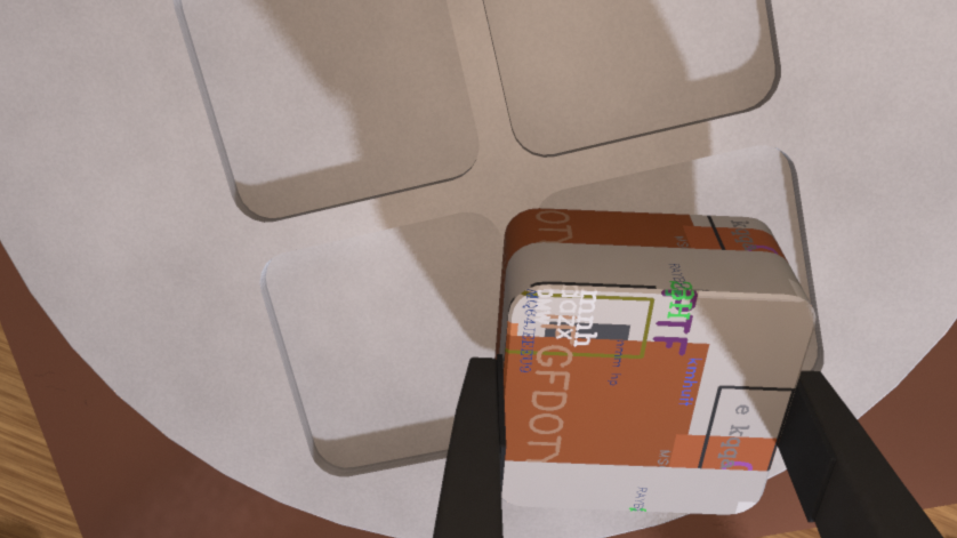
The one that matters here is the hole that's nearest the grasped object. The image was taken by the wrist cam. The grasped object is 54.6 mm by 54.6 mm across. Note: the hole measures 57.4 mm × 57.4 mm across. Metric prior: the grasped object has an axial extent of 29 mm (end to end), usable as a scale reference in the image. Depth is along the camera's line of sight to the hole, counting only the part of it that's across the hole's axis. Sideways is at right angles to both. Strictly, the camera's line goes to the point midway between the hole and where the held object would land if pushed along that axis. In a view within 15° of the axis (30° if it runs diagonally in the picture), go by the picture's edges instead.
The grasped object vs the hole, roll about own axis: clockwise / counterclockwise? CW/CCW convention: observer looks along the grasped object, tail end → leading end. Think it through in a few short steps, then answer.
Across its leading end, its midline runs from (500, 317) to (746, 327)
Matched to the hole, that would run from (503, 346) to (749, 297)
So it's rolled about 17° clockwise
Answer: clockwise
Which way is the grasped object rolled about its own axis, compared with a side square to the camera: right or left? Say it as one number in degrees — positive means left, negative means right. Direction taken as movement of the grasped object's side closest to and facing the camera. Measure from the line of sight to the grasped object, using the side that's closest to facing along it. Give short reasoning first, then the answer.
Across its leading end, its midline runs from (500, 317) to (746, 327)
Square to the camera, that would run from (504, 349) to (748, 294)
So it's rolled about 19° right
Answer: -19
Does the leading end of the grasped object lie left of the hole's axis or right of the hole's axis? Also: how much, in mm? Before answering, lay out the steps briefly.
Leading end at (623, 322), hole at (680, 293)
Gap along the axis ≈ 9.8 mm
Pushed straight in, it lands at (619, 309)
Its miss has a component of 62.2 px left
Scale that way ≈ 4.52 px/mm
Offset = 62.2 / 4.52 = 13.8 mm
Answer: left, 13.8 mm
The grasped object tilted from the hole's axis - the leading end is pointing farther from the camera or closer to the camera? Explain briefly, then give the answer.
Leading end at (623, 322)
20 mm back along its center line: (637, 381)
If it were straight, that would be at (633, 353)
The difference has a component of 29.0 px farther from the camera
At about 4.81 px/mm, that's 29.0 / 4.81 = 6.0 mm
Its tail end leans asin(6.0 / 20) = 17° that way, so its leading end points closer to the camera
Answer: closer
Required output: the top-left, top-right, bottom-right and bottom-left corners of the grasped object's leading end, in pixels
(509, 208), (775, 219), (722, 421), (492, 411)
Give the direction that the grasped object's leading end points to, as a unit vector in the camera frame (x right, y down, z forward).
[0.01, -0.55, 0.83]
